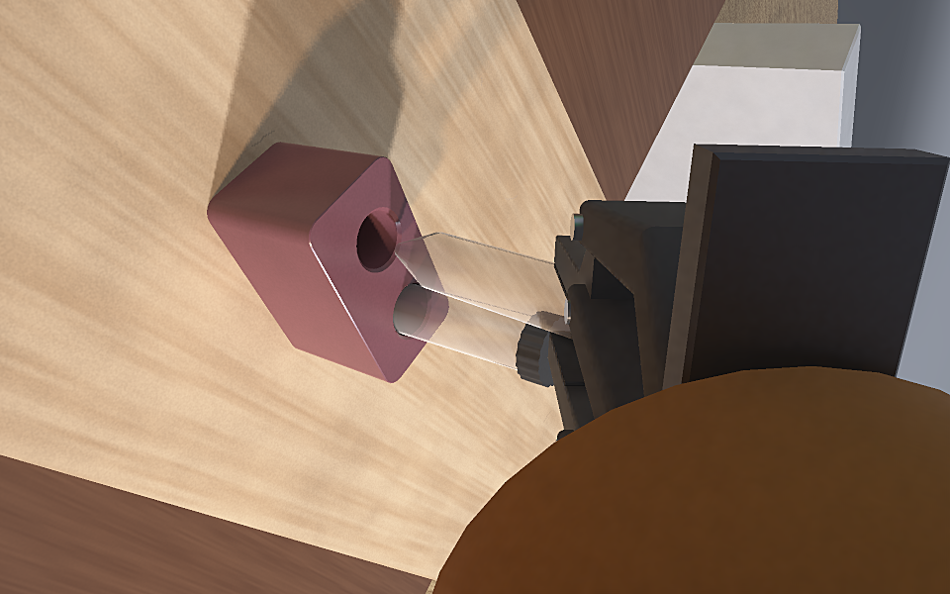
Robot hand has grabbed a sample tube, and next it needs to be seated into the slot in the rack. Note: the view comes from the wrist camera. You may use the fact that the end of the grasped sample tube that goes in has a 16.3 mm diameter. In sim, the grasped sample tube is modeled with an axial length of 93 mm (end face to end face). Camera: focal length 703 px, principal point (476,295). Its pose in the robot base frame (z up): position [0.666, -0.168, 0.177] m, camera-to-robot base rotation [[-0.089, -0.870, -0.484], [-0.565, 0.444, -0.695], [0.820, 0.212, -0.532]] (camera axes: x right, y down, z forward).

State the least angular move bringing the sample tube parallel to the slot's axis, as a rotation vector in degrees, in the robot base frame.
[7, -1, 0]
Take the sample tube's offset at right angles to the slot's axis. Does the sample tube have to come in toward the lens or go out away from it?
in
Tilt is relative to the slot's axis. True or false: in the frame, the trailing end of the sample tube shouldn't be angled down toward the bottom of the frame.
True
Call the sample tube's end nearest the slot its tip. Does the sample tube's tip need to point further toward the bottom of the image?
Yes
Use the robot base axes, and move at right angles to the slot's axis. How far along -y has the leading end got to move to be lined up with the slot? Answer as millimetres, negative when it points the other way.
-3
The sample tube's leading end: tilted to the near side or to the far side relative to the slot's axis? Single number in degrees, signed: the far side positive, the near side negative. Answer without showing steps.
6.5
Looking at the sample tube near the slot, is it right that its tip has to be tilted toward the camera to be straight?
Yes
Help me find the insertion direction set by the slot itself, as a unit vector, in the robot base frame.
[0.00, 0.00, -1.00]
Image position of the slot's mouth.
(379,240)
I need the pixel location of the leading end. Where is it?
(399,249)
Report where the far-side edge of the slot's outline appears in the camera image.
(398,244)
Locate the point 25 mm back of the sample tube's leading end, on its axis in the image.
(462,269)
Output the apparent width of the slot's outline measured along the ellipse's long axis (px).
60
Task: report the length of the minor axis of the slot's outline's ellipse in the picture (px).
39
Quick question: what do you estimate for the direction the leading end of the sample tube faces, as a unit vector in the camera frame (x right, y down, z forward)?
[-0.74, -0.25, 0.62]
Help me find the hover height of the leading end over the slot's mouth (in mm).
4
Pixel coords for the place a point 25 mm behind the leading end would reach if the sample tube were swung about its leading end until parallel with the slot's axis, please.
(469,265)
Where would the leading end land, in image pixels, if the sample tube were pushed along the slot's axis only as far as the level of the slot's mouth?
(389,247)
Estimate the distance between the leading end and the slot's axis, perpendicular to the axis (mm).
5
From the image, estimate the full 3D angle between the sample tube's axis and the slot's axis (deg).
7.1
